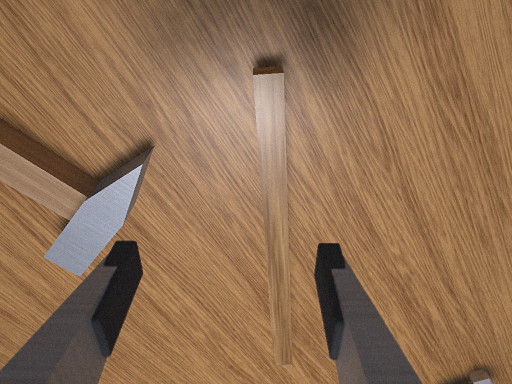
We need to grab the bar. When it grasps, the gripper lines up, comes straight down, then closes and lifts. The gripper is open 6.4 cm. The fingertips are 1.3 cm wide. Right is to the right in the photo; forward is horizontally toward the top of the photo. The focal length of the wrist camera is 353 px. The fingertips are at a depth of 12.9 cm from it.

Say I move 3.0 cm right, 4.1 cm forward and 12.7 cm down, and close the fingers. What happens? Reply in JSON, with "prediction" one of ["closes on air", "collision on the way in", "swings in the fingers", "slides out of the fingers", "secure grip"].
{"prediction": "secure grip"}

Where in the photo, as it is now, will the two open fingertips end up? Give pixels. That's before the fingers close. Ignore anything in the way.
(237, 68) and (341, 69)

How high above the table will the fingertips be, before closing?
0.7 cm
